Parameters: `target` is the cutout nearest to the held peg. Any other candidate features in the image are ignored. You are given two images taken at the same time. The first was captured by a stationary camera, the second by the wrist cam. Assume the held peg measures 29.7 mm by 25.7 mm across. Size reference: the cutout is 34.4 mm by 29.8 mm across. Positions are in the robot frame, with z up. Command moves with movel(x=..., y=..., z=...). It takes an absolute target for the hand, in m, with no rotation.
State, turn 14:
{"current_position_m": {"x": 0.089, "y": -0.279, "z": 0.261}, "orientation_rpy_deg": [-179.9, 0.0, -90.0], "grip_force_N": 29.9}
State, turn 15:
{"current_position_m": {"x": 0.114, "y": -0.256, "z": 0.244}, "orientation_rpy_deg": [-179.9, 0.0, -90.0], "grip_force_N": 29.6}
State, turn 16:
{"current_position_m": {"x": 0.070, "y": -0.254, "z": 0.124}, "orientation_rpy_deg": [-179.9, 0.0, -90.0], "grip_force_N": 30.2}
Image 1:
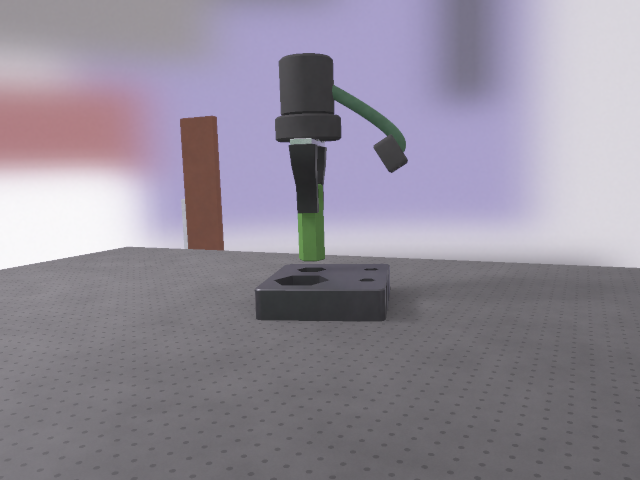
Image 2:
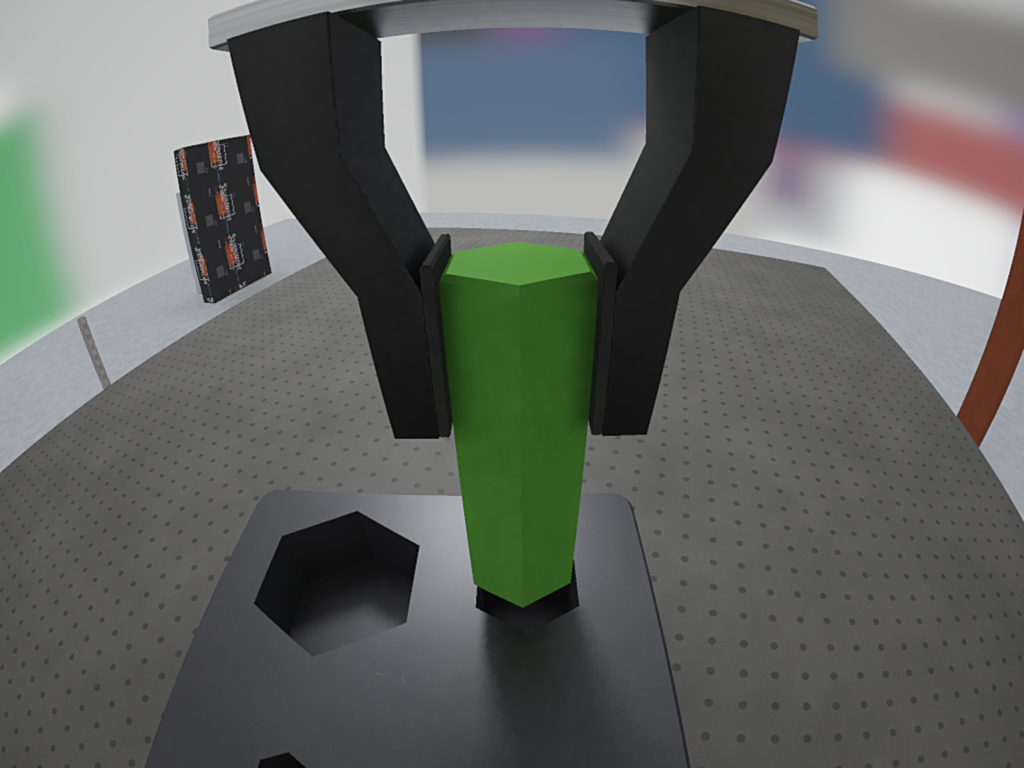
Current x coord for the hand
0.070
